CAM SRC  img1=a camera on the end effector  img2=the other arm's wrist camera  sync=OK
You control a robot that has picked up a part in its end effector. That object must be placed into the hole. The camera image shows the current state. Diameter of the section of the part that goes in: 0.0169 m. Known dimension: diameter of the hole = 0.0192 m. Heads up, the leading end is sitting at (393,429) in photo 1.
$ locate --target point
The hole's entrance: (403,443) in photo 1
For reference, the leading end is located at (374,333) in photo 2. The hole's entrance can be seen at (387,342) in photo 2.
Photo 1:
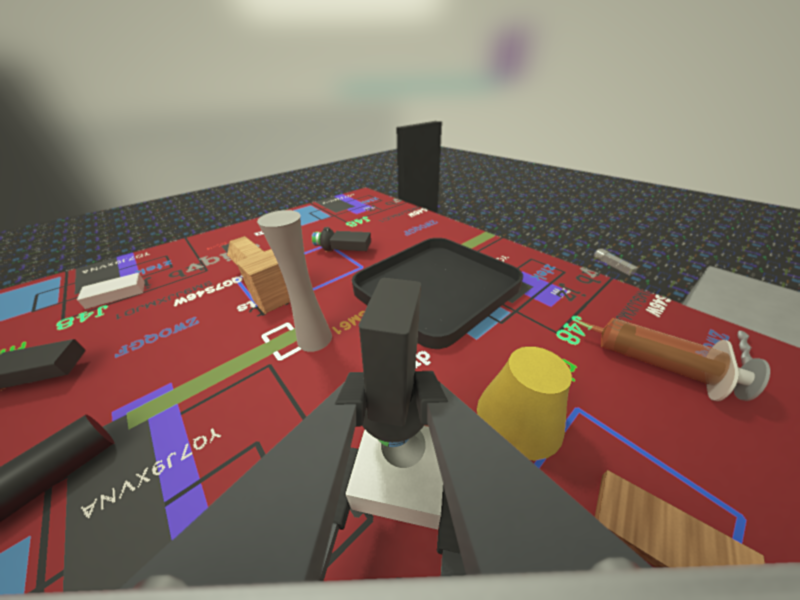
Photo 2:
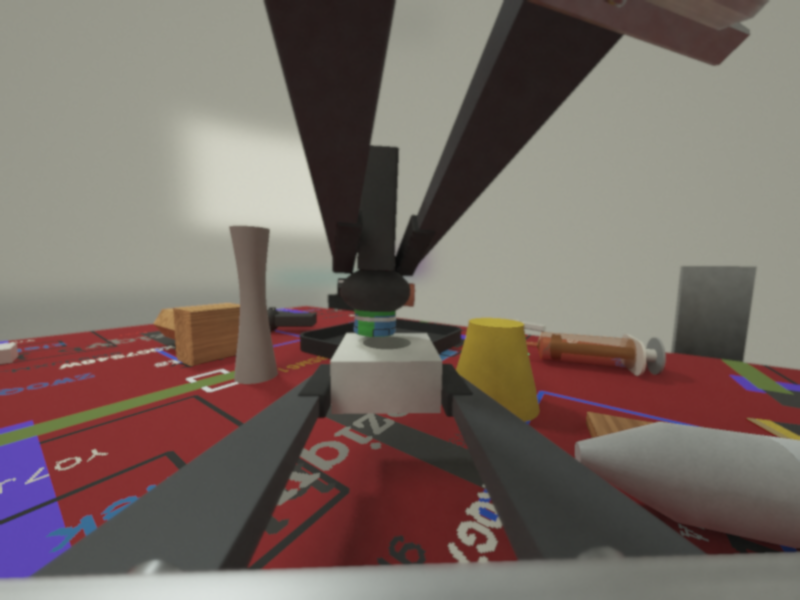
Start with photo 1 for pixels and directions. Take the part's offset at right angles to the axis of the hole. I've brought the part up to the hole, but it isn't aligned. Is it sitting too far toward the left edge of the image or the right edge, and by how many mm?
The left edge, 4 mm
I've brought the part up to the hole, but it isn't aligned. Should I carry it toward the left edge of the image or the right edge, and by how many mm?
The right edge, 4 mm
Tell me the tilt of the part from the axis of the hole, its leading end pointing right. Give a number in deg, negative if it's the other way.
-2.5
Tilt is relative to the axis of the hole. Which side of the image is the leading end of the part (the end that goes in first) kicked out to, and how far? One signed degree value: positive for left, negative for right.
2.5°
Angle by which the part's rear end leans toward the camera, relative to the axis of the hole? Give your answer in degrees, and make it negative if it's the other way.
-2.6
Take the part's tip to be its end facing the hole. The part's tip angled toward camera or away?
toward
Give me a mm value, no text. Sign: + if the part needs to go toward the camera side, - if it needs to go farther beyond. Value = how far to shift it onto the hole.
6
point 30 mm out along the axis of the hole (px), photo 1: (401,405)
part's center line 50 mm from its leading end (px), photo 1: (393,347)
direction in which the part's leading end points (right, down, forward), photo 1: [-0.01, 0.81, 0.59]
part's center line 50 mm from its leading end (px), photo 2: (379,209)
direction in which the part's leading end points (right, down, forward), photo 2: [-0.04, 1.00, 0.07]
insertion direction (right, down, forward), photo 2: [-0.01, 0.99, 0.12]
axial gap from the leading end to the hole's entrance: 3 mm
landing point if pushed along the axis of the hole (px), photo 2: (374,339)
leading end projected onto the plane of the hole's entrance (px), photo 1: (393,432)
